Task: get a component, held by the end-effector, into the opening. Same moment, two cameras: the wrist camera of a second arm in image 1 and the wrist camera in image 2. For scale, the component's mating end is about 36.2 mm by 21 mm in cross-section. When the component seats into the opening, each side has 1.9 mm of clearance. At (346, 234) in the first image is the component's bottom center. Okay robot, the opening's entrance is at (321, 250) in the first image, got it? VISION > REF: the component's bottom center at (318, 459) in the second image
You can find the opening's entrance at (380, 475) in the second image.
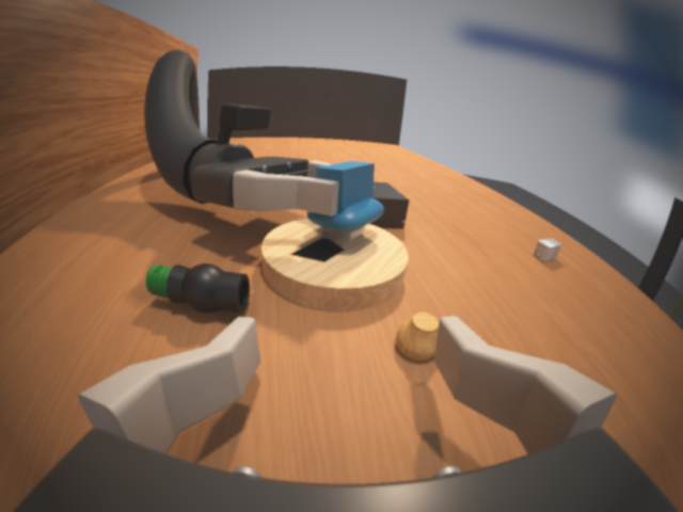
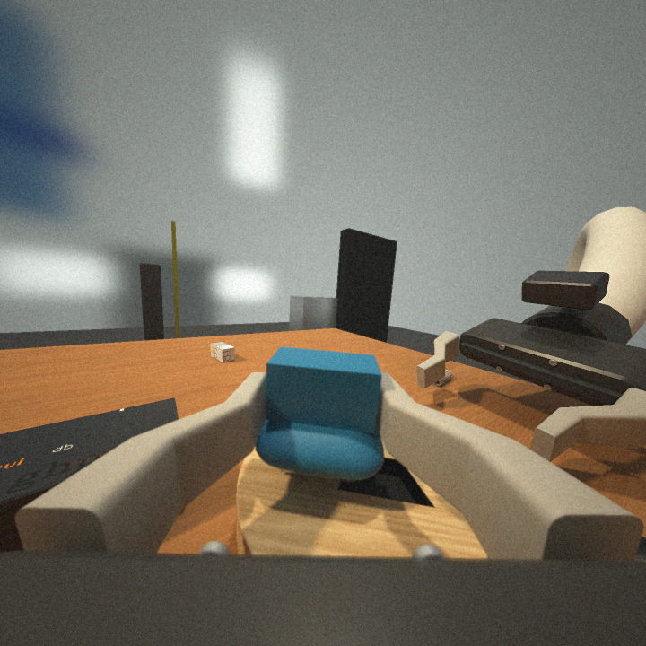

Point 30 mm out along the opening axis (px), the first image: (323, 211)
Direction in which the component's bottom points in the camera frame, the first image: [-0.01, 0.89, 0.45]
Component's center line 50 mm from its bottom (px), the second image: (323, 370)
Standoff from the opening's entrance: 2.5 mm
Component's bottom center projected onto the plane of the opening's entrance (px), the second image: (318, 463)
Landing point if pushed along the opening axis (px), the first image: (345, 236)
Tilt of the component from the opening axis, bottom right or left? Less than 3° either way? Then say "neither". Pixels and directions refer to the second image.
neither
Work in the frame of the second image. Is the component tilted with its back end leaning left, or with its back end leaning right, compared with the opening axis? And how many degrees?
Right, 1°
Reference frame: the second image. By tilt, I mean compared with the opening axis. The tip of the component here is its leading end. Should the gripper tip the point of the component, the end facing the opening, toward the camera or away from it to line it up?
Toward the camera
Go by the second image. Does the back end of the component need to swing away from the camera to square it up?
Yes
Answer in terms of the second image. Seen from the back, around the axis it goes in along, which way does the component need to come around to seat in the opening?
Clockwise
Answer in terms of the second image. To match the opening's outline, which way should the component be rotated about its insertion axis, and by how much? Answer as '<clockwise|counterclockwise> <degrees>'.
clockwise 2
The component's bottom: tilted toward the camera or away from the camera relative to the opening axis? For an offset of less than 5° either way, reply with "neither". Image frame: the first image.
neither
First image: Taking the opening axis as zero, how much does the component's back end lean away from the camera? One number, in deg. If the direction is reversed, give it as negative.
2
